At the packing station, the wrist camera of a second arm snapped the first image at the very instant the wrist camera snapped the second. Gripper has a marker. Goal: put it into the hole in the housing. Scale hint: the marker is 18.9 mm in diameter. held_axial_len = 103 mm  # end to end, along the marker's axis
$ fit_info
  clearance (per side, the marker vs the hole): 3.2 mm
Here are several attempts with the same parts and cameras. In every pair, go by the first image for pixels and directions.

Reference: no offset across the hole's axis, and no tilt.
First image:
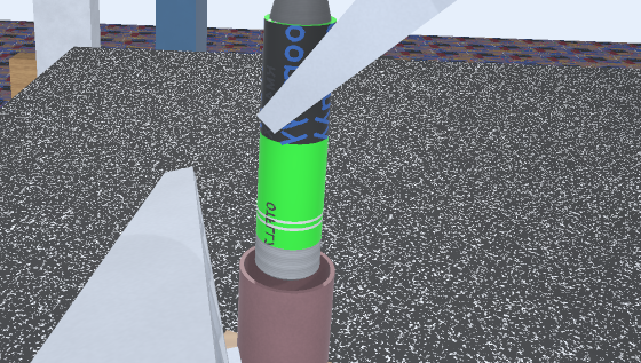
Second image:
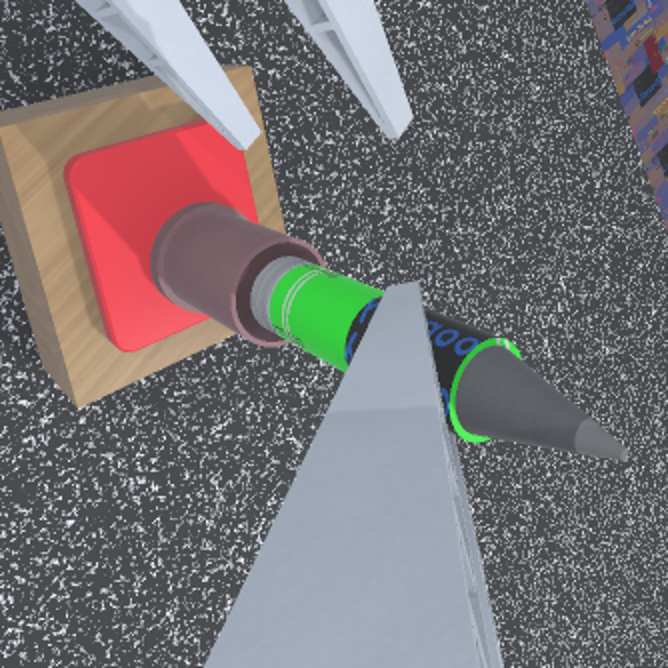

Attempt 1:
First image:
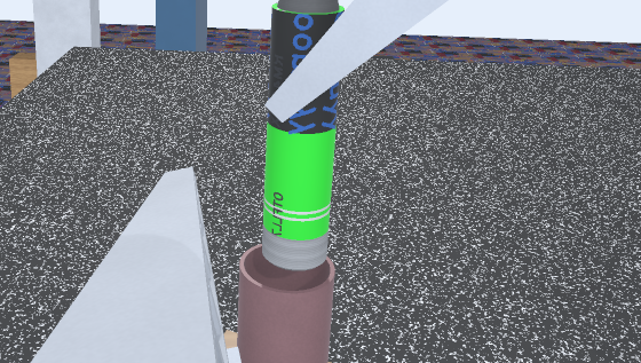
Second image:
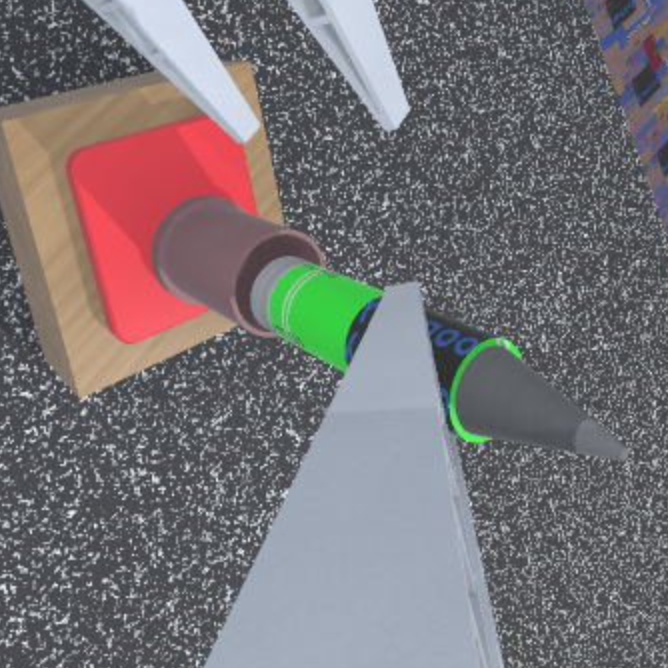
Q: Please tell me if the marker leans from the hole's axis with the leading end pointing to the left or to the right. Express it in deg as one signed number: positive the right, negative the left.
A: 0

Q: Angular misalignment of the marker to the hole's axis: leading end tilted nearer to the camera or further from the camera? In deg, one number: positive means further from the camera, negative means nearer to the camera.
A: 0
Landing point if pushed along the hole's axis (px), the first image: (293, 265)
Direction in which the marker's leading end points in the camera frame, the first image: [-0.01, 0.96, 0.29]

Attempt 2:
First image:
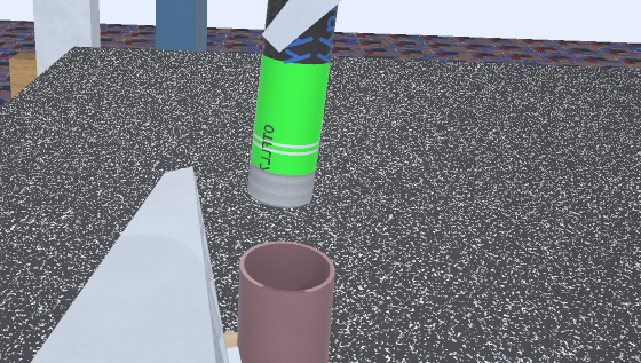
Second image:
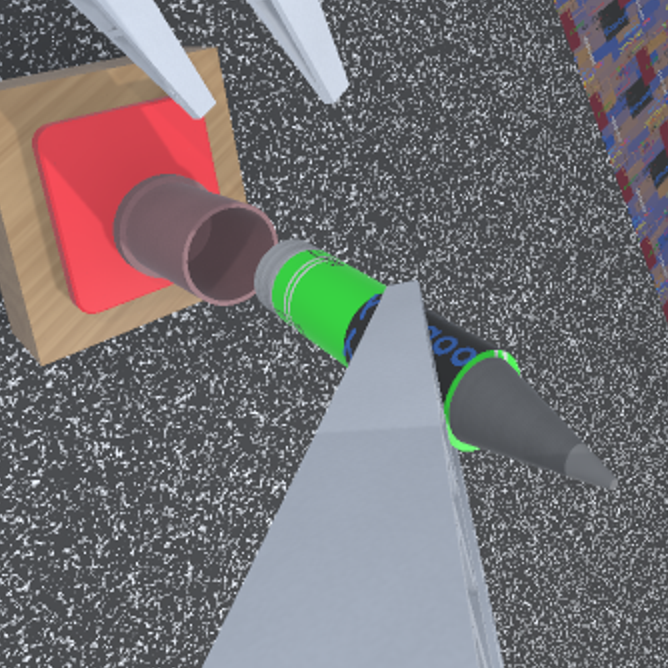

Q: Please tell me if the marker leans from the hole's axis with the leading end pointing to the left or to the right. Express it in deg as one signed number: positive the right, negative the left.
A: -4

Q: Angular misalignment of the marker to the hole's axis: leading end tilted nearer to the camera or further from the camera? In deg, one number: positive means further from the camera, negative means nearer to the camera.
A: -4
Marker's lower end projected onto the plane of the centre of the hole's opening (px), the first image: (276, 257)
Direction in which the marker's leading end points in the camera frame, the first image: [-0.09, 0.97, 0.24]

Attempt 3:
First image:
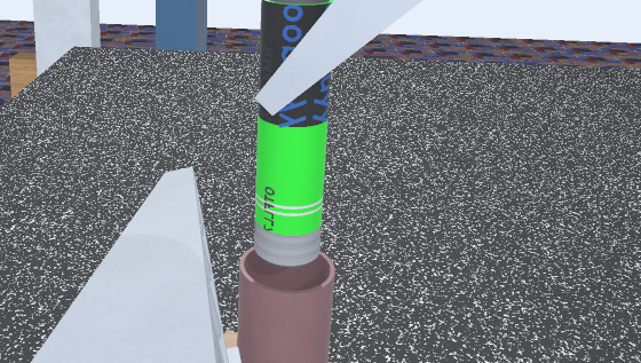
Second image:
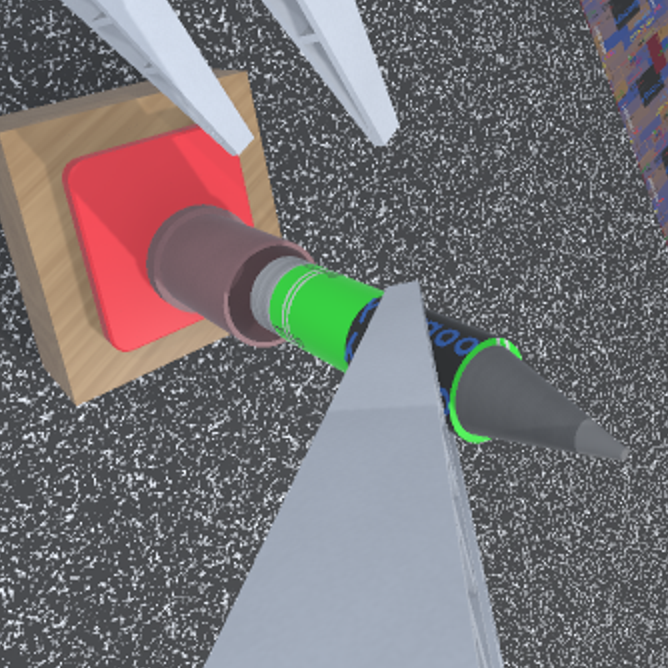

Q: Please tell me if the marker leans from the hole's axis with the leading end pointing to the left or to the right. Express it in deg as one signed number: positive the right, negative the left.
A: 0

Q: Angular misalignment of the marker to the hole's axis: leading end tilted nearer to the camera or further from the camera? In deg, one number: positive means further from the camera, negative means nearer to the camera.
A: 0
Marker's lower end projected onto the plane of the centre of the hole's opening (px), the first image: (285, 269)
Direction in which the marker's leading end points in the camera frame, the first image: [-0.01, 0.96, 0.29]

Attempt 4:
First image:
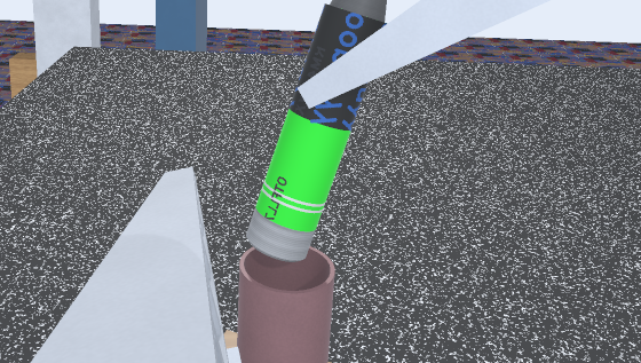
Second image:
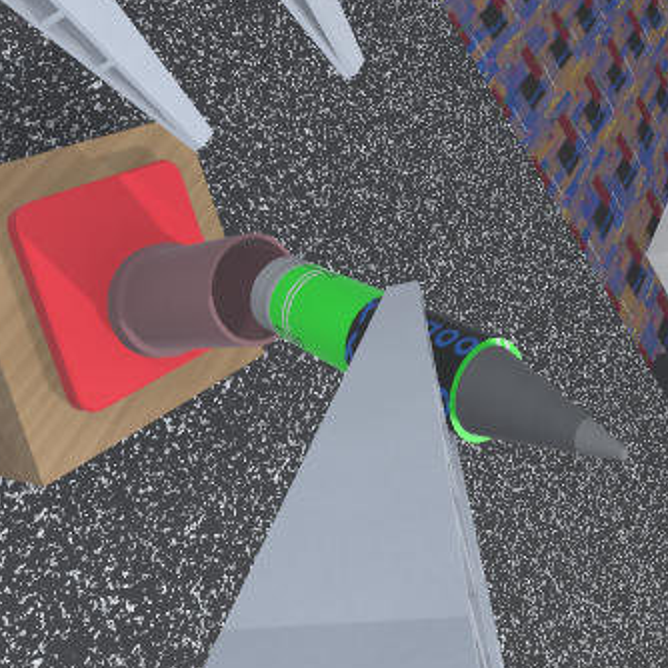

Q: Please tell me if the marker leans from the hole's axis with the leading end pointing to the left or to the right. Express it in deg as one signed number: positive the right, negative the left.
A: -16

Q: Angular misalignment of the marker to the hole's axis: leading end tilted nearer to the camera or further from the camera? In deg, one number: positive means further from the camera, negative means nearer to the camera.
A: -9
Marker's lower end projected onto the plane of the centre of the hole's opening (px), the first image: (274, 255)
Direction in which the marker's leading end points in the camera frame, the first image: [-0.30, 0.94, 0.16]
